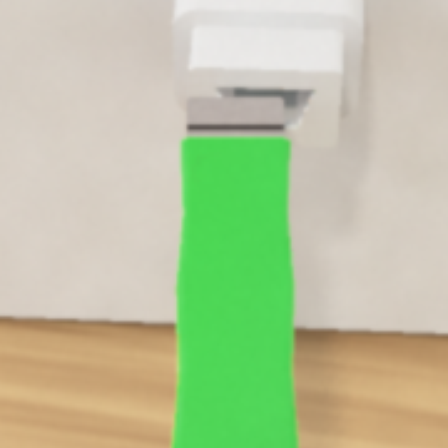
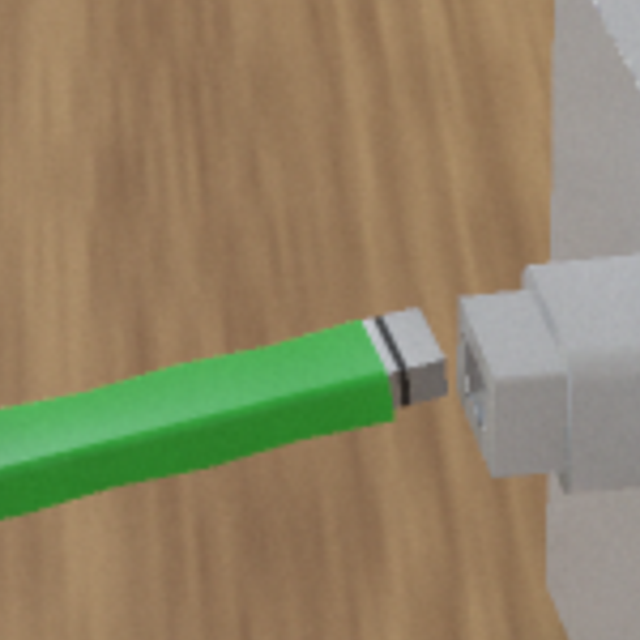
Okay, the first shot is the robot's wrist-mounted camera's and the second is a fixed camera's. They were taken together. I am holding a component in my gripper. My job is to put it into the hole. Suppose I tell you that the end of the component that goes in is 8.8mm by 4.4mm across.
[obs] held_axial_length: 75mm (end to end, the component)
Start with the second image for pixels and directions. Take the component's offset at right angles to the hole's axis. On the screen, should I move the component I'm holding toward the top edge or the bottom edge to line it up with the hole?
bottom

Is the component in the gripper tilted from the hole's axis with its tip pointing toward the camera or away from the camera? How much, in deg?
toward, 1.6 degrees

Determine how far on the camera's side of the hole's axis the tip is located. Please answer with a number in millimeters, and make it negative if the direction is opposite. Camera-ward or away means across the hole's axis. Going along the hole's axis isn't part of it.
-1.3

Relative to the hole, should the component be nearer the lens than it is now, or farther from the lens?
Nearer

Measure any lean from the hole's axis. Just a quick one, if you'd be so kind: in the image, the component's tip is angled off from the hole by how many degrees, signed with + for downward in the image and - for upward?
-8.0°

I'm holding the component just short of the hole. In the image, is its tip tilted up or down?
Up
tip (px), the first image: (235, 112)
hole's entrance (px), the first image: (264, 108)
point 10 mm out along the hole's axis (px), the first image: (261, 182)
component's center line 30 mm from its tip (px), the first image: (235, 398)
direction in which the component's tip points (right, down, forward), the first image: [0.00, -0.82, 0.57]
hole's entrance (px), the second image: (475, 387)
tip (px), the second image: (435, 355)
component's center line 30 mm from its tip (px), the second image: (79, 444)
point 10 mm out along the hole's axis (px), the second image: (355, 400)
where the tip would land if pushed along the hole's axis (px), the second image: (468, 351)
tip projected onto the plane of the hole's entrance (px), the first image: (236, 92)
